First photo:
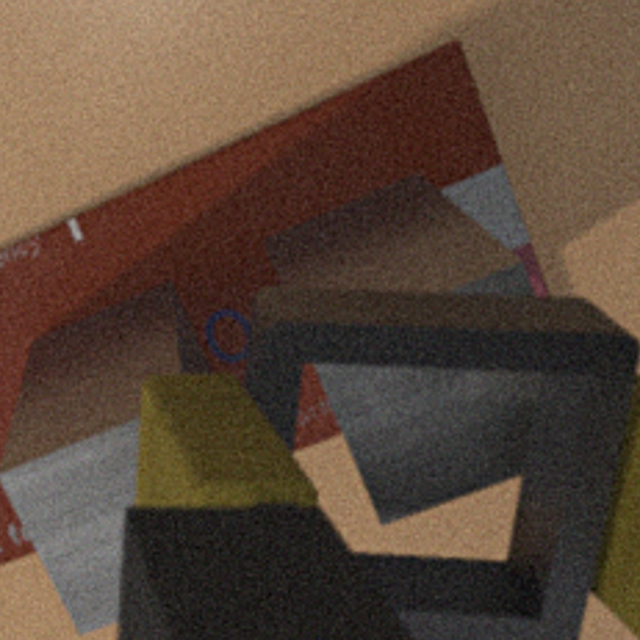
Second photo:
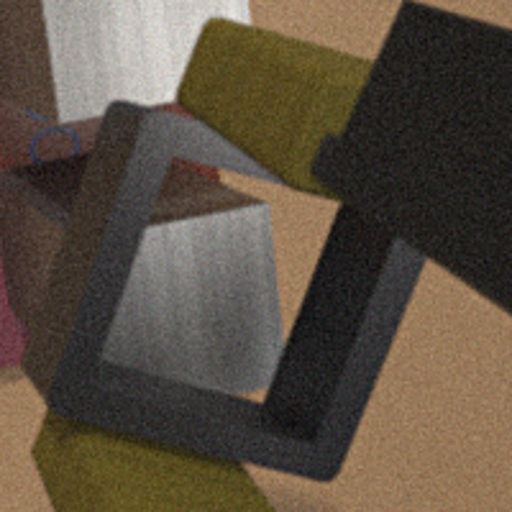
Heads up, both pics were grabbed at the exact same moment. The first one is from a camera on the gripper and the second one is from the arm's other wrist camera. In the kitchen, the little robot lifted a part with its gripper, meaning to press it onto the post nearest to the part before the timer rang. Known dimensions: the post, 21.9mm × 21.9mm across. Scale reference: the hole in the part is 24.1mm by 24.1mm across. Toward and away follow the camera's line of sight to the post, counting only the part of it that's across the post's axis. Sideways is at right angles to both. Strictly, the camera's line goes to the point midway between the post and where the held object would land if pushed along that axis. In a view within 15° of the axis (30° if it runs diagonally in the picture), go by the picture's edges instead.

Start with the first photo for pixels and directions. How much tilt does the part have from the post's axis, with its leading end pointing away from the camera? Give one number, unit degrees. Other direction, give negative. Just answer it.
0
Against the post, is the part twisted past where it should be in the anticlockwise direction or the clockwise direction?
clockwise
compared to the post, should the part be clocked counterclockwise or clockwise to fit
counterclockwise
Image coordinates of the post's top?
(448, 400)
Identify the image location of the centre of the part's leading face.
(400, 445)
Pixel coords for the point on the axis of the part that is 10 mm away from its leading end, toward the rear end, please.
(419, 483)
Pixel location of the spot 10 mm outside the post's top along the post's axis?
(471, 434)
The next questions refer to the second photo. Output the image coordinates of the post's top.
(184, 313)
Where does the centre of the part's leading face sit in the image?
(198, 274)
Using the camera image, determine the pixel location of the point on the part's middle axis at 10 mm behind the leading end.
(234, 297)
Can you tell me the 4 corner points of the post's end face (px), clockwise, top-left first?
(77, 241), (269, 202), (288, 383), (103, 420)
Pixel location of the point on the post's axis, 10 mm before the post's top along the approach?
(217, 338)
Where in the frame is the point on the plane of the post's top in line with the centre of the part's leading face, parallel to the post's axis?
(178, 261)
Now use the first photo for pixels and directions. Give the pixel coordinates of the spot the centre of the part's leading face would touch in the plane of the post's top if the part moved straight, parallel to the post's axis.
(388, 423)
